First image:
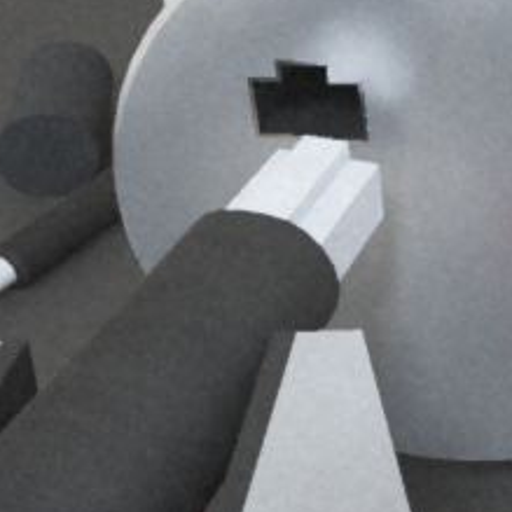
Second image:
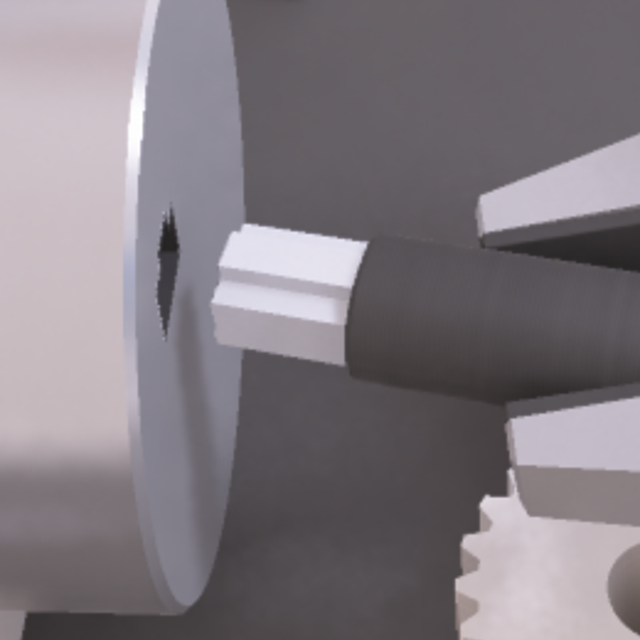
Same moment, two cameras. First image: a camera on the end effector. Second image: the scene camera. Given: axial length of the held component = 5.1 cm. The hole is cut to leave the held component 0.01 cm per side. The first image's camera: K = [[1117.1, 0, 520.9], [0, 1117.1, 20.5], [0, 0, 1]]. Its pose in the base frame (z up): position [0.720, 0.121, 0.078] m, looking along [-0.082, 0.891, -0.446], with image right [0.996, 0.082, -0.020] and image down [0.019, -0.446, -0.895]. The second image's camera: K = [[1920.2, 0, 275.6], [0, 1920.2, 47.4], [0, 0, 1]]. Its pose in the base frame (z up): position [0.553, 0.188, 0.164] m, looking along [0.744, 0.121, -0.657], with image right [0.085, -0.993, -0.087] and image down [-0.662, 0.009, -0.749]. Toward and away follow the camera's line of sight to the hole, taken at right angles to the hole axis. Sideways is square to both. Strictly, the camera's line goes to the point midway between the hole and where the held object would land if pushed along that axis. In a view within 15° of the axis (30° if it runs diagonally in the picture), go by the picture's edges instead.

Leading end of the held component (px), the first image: (332, 181)
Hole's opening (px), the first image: (308, 109)
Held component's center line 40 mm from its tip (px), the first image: (108, 468)
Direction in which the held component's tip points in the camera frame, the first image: [0.29, -0.43, 0.86]
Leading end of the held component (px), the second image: (229, 282)
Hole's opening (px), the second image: (168, 271)
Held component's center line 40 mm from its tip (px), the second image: (599, 344)
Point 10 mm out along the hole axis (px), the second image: (262, 271)
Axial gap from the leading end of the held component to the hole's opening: 5.6 mm
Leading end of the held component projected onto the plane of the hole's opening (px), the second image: (178, 282)
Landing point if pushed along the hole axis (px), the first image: (343, 152)

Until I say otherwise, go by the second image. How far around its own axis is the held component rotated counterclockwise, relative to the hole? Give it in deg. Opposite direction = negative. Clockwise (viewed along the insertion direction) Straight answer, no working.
0

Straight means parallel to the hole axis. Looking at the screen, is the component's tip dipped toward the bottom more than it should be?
No

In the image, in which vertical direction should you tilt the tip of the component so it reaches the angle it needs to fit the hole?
Down

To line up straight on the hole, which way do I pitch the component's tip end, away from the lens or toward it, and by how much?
Toward the lens, 8°

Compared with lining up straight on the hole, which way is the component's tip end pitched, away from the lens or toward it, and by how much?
Away from the lens, 8°

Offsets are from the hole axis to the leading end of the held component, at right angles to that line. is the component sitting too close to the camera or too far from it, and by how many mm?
too far from the camera, 6.5 mm

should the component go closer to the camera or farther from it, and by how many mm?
closer to the camera, 6.5 mm
